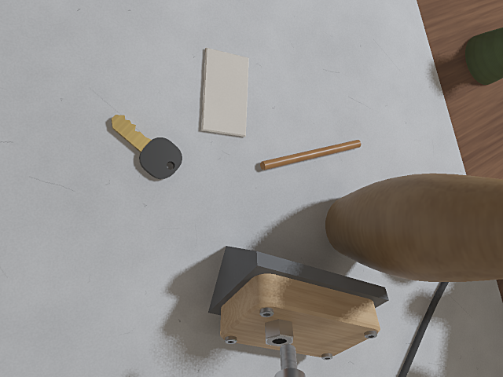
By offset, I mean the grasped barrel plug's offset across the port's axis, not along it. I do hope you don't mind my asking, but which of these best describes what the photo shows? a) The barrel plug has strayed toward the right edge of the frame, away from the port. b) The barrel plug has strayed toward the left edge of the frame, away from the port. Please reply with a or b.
a
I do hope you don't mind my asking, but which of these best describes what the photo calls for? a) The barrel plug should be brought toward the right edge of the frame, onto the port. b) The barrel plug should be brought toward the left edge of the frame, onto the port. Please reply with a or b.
b
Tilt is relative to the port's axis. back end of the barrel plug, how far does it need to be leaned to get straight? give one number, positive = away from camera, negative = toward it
+16°
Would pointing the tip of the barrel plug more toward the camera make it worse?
No
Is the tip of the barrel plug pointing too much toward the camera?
No
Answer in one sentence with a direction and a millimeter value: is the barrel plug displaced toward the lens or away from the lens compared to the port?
It is displaced 23.9 mm toward the lens.
